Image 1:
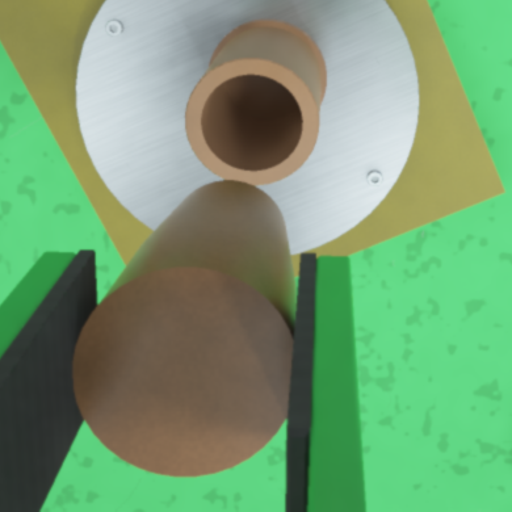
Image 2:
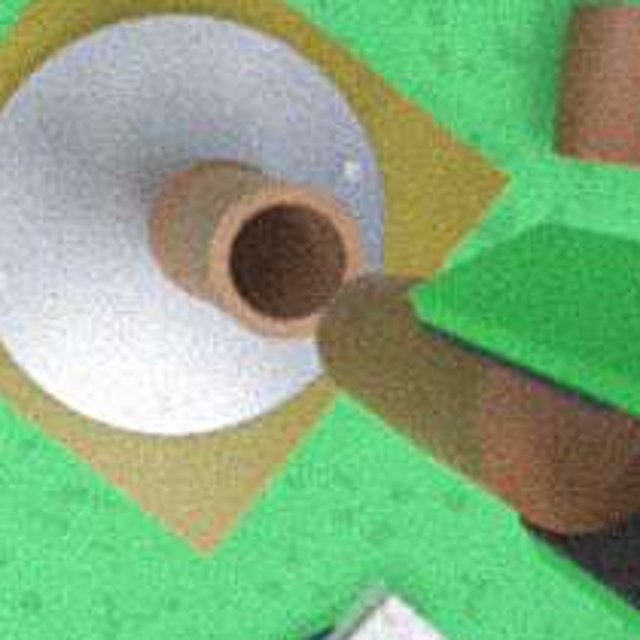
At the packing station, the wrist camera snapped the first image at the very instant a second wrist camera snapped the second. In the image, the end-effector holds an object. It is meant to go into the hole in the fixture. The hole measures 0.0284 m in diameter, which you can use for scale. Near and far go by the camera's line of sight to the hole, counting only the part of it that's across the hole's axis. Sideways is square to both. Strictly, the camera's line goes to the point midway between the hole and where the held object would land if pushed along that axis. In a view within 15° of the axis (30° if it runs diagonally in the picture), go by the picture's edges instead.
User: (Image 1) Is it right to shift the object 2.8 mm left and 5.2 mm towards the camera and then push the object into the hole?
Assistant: No. Swing the object's rear end 6° away from the camera, pivoting on its leading end. Then make that move, and slide it straight in.
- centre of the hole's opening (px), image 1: (252, 123)
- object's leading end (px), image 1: (228, 236)
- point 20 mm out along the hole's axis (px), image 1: (242, 150)
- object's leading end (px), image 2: (377, 336)
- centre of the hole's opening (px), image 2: (287, 261)
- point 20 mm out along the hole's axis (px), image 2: (324, 279)
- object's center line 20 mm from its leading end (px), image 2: (453, 367)
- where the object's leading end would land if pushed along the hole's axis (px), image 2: (267, 277)
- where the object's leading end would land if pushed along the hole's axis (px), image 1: (256, 143)
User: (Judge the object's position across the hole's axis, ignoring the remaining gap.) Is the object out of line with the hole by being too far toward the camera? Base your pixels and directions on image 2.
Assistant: Yes
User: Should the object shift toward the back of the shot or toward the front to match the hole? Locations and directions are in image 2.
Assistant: Toward the back
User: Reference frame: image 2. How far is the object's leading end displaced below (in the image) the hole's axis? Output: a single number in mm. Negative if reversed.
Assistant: 5.4
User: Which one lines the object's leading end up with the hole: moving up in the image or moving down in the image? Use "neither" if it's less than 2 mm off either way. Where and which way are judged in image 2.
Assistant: up
